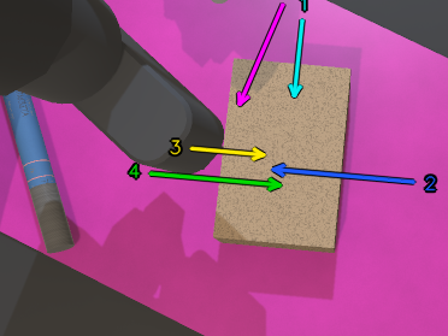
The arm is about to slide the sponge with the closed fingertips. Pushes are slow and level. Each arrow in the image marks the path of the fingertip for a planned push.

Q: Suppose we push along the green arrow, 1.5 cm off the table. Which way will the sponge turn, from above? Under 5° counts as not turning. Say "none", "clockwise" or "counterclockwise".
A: counterclockwise

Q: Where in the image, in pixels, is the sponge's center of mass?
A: (285, 157)

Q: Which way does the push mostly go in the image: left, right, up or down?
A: right
